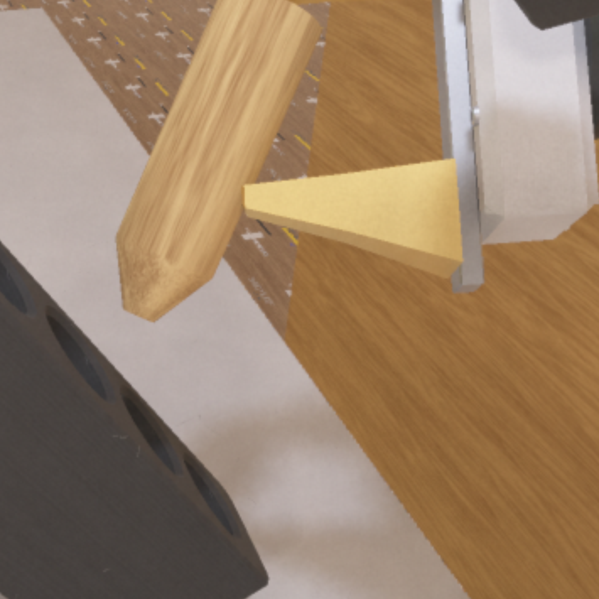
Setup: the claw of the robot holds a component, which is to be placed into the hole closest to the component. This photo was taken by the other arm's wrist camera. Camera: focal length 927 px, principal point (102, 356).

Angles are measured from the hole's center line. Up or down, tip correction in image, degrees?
Up 31.4°

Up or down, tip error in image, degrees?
Down 31.4°
